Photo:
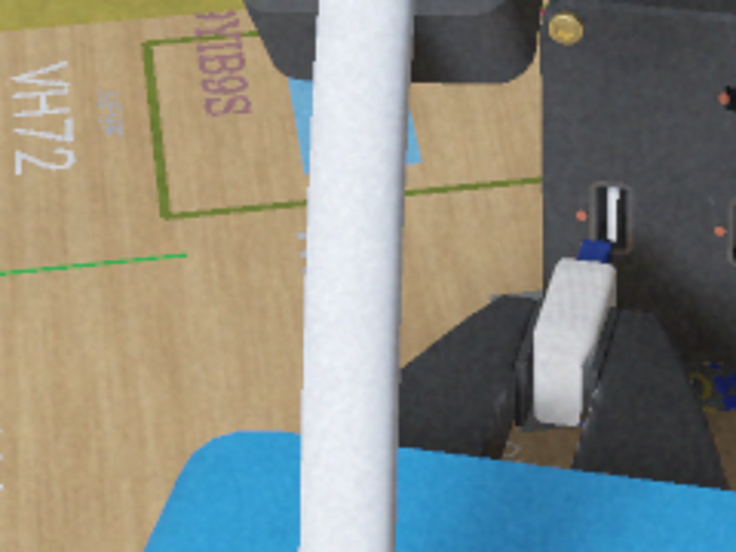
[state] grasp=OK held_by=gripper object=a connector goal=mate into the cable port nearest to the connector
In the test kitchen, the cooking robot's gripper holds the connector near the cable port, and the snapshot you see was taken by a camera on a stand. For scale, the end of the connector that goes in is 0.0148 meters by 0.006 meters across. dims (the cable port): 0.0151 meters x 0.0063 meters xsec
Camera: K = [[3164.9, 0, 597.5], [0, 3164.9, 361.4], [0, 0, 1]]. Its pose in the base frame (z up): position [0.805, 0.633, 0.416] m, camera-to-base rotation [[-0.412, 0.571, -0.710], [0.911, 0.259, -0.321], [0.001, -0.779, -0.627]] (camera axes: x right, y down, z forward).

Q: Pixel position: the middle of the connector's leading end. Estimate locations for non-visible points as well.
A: [596, 271]

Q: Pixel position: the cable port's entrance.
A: [611, 218]

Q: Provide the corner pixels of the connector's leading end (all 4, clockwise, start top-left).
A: [582, 238], [612, 241], [611, 304], [581, 300]

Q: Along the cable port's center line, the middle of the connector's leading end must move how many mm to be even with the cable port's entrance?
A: 15 mm

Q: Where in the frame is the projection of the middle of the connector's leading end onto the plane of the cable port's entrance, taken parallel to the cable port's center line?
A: [610, 226]

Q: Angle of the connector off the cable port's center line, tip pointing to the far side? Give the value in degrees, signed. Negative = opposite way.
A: 1.6

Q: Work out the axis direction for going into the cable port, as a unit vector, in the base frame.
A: [-0.97, -0.24, 0.00]

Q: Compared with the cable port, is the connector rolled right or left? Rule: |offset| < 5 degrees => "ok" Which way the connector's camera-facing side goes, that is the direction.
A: ok

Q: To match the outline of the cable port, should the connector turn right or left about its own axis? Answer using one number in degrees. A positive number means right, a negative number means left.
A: -0.7

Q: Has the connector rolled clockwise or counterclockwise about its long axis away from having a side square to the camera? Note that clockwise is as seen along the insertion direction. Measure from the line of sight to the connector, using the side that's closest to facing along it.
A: counterclockwise

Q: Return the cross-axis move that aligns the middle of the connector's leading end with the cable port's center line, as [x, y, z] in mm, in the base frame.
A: [0.0, 0.2, 1.9]

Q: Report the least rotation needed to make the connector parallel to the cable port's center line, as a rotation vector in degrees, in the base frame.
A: [0, 2, 0]

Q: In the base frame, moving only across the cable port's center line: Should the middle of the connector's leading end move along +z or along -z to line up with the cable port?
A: +z
